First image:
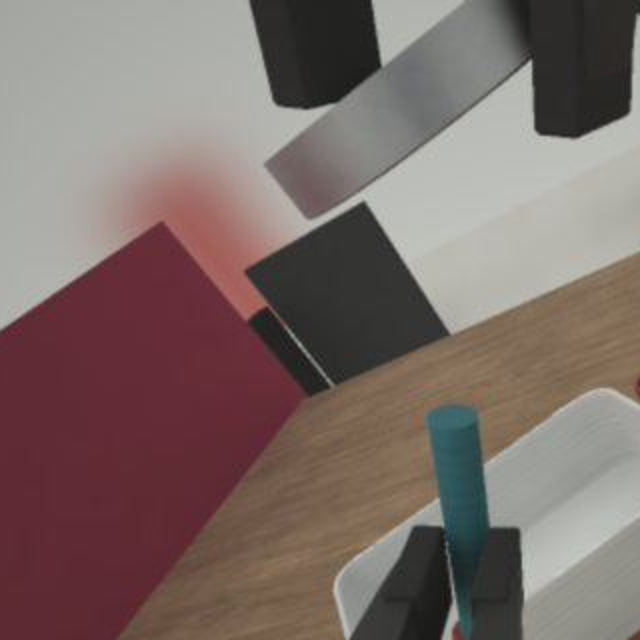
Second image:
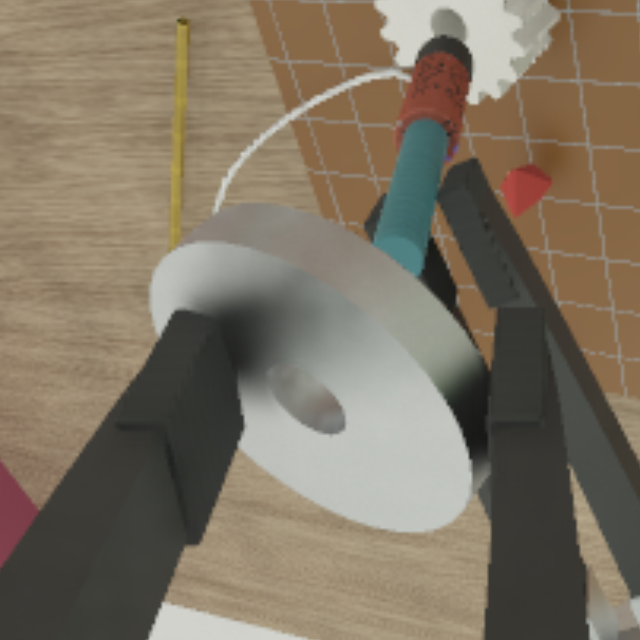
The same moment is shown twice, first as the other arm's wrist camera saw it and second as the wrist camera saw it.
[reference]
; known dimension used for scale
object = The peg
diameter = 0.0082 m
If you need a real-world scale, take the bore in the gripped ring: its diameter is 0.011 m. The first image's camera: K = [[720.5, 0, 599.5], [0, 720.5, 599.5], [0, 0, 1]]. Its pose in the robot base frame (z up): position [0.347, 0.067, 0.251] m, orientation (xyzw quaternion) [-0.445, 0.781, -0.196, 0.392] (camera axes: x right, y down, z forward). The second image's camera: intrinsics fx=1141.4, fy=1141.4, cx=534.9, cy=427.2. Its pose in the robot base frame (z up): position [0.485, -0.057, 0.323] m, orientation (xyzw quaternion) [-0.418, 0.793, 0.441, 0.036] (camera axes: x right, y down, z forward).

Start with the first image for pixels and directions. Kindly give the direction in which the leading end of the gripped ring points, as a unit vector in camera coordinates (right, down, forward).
[0.50, 0.62, 0.60]

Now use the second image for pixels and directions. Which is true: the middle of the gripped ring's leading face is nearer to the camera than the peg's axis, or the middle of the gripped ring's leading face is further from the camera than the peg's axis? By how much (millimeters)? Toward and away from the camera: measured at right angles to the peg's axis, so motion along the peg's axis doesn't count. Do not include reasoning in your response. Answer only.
6.8 mm nearer

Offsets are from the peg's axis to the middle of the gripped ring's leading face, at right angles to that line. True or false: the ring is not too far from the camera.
True

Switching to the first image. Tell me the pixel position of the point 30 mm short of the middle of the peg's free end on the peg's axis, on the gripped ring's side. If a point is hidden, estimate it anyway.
(425, 213)

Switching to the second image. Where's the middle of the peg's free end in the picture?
(396, 261)

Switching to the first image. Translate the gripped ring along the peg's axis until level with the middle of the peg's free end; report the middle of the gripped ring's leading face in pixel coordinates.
(470, 395)

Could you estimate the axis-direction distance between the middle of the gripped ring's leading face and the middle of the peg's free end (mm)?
39.8

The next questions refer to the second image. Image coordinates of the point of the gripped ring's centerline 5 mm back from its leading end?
(319, 385)

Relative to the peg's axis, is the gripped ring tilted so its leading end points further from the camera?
no

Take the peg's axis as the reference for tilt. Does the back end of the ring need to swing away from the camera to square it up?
No

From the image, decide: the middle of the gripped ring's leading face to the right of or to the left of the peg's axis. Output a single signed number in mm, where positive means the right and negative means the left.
-3.4

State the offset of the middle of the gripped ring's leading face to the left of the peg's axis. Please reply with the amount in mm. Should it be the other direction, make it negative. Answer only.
3.4

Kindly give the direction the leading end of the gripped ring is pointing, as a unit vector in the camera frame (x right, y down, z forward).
[0.48, -0.68, 0.56]

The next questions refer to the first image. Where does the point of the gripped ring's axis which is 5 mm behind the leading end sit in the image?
(413, 76)

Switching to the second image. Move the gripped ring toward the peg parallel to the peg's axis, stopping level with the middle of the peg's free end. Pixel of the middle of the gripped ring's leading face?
(384, 215)

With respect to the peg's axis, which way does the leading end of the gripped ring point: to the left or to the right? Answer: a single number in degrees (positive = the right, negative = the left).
22

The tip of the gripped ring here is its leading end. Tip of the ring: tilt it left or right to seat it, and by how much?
Left by 22°

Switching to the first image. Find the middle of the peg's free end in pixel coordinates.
(452, 416)

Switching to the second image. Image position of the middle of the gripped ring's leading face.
(343, 358)

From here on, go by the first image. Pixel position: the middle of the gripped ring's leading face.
(438, 116)

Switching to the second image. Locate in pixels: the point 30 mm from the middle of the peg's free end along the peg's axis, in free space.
(369, 367)

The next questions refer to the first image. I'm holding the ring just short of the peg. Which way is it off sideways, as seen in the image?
Right.

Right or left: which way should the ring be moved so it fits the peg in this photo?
left
